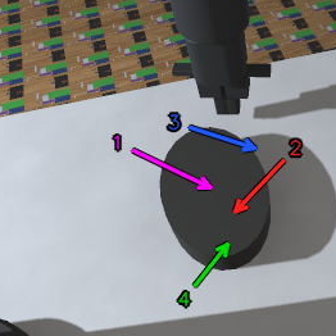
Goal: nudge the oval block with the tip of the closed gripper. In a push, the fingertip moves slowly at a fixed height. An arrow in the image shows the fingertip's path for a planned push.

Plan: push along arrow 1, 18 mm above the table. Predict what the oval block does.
It slides along with almost no turn.
